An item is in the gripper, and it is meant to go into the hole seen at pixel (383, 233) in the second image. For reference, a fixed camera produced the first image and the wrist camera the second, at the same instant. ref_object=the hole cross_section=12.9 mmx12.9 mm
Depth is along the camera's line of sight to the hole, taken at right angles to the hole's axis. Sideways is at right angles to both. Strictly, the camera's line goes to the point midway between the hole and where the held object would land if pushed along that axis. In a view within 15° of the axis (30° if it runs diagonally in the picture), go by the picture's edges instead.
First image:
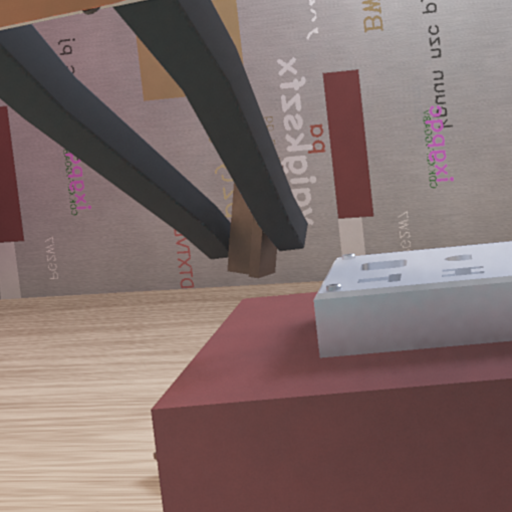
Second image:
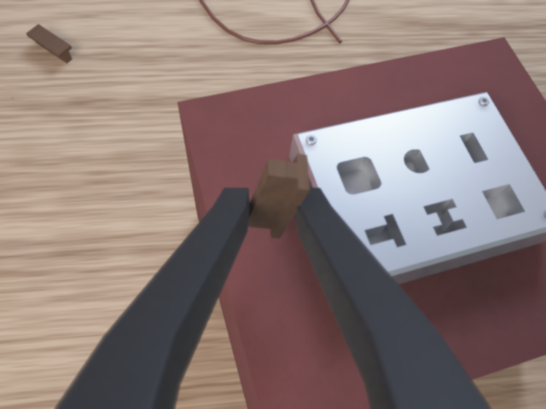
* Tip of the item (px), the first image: [249, 272]
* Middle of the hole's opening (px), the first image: [379, 279]
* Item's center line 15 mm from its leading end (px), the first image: [252, 225]
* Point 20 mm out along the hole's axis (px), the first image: [372, 212]
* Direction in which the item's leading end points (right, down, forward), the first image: [-0.08, 0.99, 0.09]
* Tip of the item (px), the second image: [262, 221]
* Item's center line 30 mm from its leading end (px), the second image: [284, 176]
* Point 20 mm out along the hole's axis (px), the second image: [399, 209]
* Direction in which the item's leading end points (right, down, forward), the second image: [-0.24, 0.48, 0.85]
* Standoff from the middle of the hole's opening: 3.1 mm
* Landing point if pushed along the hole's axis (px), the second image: [262, 224]
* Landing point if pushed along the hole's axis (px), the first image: [250, 282]

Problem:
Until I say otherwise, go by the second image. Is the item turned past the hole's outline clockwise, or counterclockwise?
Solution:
clockwise

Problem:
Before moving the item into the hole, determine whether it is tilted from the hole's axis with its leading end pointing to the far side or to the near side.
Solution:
Near side

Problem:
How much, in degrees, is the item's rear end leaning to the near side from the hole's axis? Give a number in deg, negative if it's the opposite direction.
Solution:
-7

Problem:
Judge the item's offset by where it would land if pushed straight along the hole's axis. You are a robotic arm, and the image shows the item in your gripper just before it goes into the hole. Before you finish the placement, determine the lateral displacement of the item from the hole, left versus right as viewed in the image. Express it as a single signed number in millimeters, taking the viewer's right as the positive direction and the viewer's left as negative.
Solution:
-41.4 mm

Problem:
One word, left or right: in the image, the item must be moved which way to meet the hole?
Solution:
right
